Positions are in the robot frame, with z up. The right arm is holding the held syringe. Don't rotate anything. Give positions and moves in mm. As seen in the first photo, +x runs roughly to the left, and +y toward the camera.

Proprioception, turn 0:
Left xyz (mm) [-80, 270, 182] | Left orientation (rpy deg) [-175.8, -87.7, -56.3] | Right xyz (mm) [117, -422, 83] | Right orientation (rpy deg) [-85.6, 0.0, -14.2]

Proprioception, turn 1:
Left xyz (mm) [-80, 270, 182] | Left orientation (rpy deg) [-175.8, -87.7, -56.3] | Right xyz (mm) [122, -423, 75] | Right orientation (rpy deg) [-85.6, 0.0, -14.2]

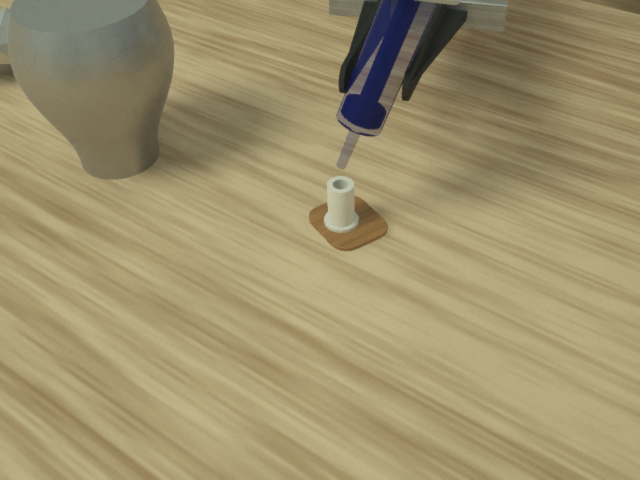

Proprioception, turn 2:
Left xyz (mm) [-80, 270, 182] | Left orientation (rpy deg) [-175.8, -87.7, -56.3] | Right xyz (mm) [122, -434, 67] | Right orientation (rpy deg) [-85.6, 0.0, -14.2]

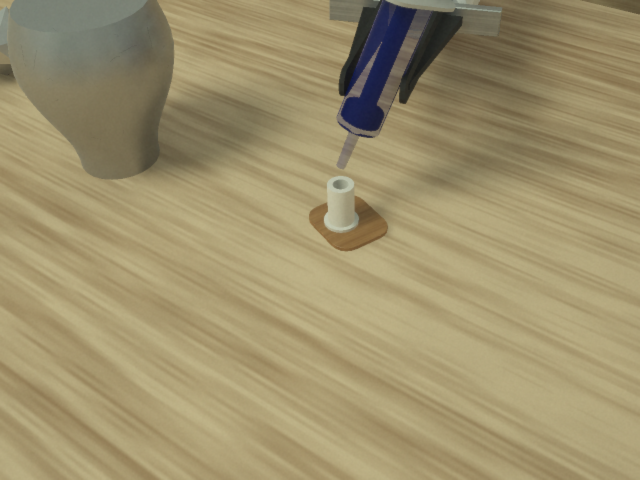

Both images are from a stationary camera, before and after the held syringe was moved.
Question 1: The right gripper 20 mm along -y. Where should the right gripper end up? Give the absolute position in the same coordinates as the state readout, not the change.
[122, -454, 67]
